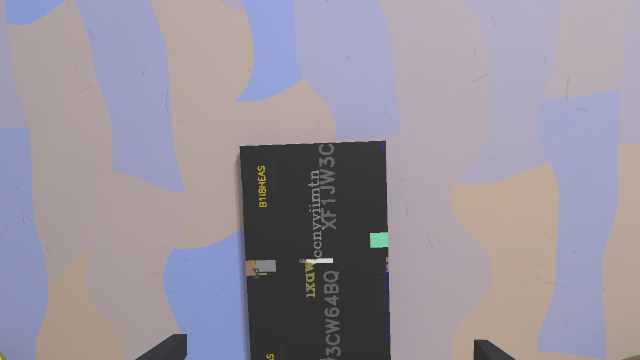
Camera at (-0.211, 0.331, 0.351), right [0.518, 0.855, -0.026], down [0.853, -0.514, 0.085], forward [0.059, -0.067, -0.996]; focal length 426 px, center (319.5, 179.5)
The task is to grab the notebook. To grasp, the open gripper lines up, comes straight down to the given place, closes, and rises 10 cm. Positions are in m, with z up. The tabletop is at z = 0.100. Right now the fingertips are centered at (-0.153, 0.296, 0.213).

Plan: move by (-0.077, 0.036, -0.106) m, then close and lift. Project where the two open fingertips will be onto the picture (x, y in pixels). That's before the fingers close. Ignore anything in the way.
(230, 114) and (399, 115)

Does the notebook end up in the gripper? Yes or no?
No

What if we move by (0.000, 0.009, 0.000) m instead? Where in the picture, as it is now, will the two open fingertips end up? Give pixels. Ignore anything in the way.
(208, 331) and (496, 337)

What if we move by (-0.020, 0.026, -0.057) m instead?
(251, 224) and (460, 227)

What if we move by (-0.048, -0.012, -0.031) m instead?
(124, 224) and (361, 227)

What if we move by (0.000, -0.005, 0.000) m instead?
(175, 351) and (460, 357)
